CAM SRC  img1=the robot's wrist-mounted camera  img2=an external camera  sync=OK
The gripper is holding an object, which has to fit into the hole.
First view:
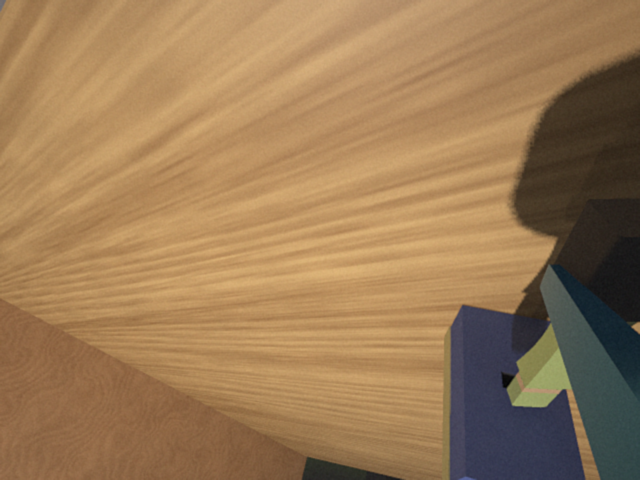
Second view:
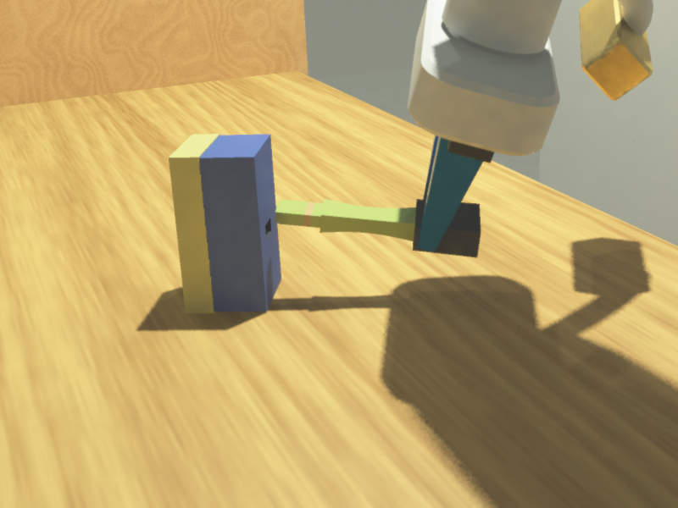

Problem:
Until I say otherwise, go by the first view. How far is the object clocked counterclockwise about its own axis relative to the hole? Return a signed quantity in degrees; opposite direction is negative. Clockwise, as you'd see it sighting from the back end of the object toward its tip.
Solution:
10
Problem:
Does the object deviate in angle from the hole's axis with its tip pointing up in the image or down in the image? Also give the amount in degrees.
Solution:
down, 8°
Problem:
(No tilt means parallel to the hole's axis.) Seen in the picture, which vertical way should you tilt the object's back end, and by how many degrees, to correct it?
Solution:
Down, 8°
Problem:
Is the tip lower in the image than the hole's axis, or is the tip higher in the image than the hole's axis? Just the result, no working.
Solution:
lower
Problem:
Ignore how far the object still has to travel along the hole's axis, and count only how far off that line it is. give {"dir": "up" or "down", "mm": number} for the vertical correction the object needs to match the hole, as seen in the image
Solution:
{"dir": "up", "mm": 8.0}
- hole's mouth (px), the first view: [518, 383]
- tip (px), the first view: [524, 399]
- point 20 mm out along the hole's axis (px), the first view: [538, 366]
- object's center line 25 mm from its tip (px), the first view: [547, 370]
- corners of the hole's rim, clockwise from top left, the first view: [501, 371], [534, 378], [537, 395], [502, 387]
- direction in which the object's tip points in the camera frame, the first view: [0.07, 0.75, 0.66]
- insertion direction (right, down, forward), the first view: [0.06, 0.66, 0.75]
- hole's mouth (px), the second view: [268, 228]
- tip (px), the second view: [276, 211]
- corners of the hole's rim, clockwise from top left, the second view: [270, 217], [271, 231], [266, 240], [265, 226]
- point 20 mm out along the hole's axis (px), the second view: [309, 228]
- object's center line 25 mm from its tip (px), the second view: [329, 216]
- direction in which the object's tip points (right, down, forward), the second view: [-0.99, -0.10, 0.05]
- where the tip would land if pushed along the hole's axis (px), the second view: [267, 211]
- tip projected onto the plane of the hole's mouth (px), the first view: [519, 403]
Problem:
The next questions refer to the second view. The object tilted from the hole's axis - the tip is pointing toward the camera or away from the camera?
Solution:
toward
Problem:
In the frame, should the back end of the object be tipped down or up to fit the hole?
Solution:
up
